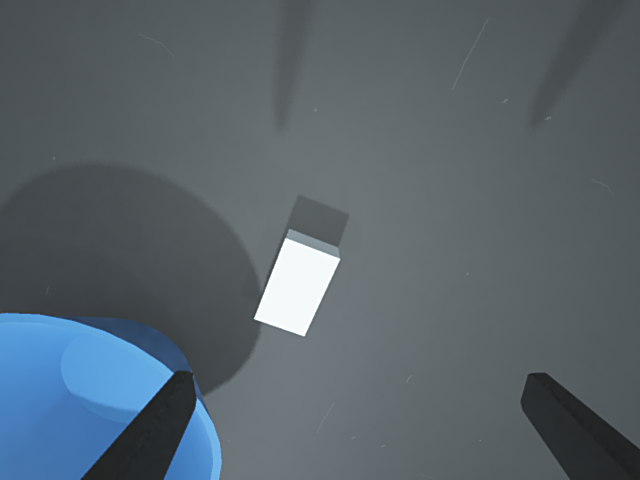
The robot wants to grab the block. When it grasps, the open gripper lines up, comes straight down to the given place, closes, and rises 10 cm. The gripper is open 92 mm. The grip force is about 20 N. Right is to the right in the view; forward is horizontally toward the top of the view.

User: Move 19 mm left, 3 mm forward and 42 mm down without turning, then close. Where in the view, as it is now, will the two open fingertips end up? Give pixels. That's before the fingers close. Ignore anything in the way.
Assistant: [190, 299] and [414, 299]

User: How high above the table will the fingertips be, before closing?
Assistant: 21 mm

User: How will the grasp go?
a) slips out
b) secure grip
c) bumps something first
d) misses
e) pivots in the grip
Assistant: d
